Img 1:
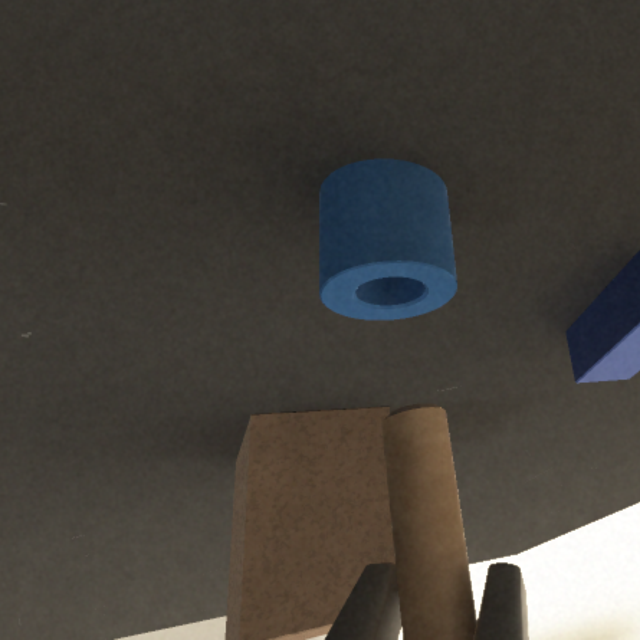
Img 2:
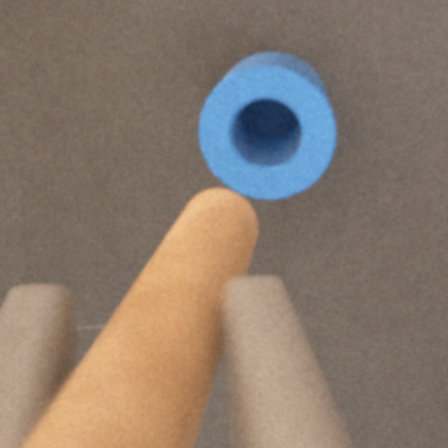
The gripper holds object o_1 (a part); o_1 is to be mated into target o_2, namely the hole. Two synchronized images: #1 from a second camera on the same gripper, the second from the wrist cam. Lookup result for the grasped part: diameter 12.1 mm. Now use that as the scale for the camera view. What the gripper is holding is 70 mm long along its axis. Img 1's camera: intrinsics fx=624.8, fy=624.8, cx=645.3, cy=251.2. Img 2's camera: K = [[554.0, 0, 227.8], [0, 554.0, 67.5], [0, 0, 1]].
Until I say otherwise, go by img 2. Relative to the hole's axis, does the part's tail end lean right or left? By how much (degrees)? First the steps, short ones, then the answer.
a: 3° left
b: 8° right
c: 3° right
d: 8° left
Leading end at [221, 221]
30 mm back along its center line: [169, 332]
If it were straight, that would be at [183, 335]
The difference has a component of 15.1 px left
At about 9.3 px/mm, that's 15.1 / 9.3 = 1.6 mm
Its tail end leans asin(1.6 / 30) = 3° that way, so its leading end points right
So: a
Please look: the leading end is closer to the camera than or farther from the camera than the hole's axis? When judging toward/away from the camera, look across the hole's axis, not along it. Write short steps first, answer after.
Img 2: leading end at [221, 221], hole at [266, 134]
Img 1: leading end at [413, 411], hole at [391, 293]
Let g be the gap along the axis, d the offset away from img 2's camera, and s the offset to the right in img 2
s ≈ -3.4 mm
In img 2 it looks 15.3 mm out along the axis: 0.26 g + 0.96 d + 0.05 s = 15.3
In img 1 it looks 23.6 mm out along the axis: 0.89 g - 0.45 d + 0.03 s = 23.6
Solving: g = 30.6 mm, d = 7.8 mm
So: Farther
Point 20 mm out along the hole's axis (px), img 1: [395, 376]
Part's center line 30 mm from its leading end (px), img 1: [433, 575]
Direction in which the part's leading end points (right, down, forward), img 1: [-0.29, -0.85, 0.44]
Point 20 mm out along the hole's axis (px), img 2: [259, 162]
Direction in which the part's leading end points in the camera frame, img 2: [0.18, -0.13, 0.98]
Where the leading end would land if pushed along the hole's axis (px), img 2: [241, 163]
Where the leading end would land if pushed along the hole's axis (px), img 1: [404, 276]
